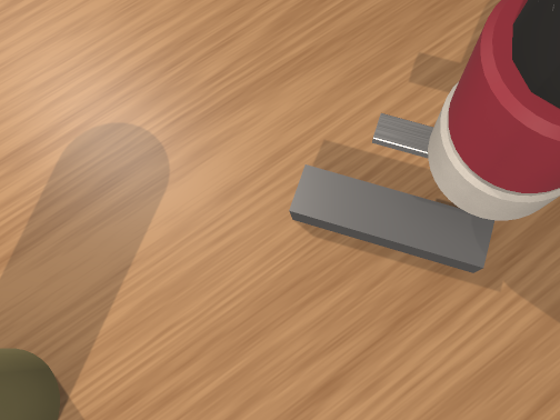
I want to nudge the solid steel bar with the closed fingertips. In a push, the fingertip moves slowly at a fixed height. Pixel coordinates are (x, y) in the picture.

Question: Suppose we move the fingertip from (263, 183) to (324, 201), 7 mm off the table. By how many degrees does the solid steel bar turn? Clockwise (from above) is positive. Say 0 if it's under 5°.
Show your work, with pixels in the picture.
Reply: In the picture, it goes mostly right.
The center of mass is at (390, 219).
The push's line passes through the center of mass.
Pushing right, through the center of mass, slides it with almost no turn.
Answer: 0
